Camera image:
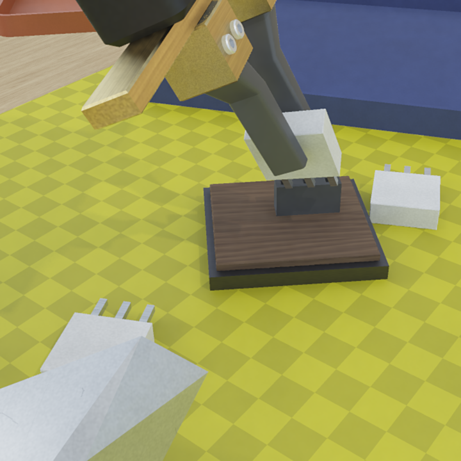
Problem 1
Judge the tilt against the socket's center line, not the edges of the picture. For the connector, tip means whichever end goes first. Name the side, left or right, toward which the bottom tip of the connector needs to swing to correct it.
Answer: left

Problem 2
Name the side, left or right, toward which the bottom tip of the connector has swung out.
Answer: right

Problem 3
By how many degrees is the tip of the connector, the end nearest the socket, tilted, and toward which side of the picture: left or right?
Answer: 14.7° to the right

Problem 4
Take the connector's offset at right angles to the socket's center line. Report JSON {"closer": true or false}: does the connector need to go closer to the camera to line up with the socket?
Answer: {"closer": false}

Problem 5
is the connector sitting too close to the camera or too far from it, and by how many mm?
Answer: too close to the camera, 7.8 mm

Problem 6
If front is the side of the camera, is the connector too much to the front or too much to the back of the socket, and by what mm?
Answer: Too much to the front, 7.8 mm.

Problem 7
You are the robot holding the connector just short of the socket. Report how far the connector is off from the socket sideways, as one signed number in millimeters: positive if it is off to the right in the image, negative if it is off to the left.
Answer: +1.5 mm

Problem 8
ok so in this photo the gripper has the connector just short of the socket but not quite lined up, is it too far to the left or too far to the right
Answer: too far to the right

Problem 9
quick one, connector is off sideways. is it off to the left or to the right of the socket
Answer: to the right

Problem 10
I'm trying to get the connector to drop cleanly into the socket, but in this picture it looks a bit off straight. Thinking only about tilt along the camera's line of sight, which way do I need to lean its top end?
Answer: Away from the camera

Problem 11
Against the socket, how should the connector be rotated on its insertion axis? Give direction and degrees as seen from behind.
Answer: Anticlockwise 17.1°

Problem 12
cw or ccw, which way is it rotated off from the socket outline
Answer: cw
